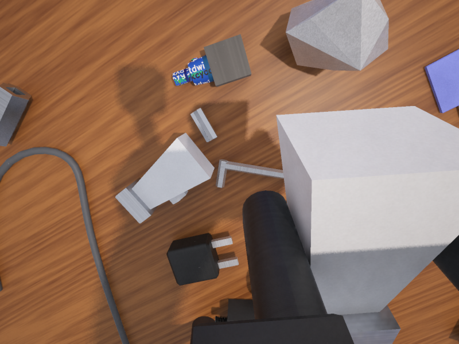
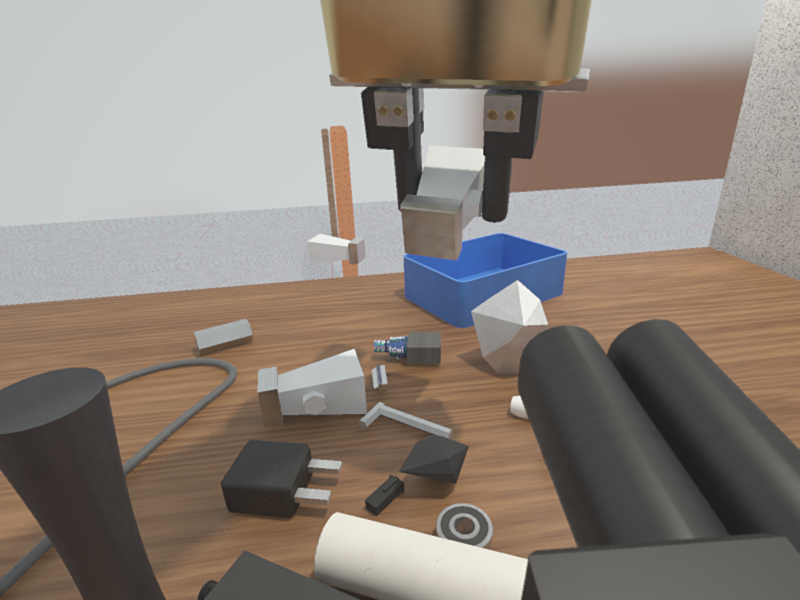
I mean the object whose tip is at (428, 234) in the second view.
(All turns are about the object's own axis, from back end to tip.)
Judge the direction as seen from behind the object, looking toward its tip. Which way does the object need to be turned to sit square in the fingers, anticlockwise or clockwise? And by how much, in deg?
0 deg
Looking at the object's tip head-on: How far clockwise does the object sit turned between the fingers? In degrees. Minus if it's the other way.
0
